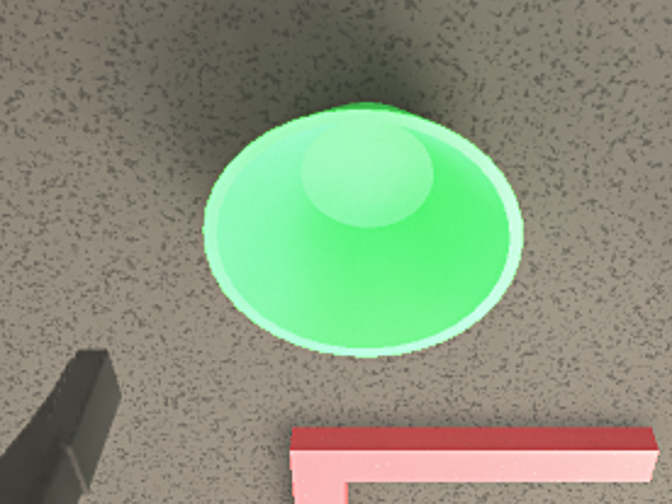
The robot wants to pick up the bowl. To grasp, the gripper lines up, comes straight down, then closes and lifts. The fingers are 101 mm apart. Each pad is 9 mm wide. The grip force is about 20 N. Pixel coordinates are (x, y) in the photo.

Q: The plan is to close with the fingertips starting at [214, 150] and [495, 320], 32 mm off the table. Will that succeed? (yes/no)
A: yes
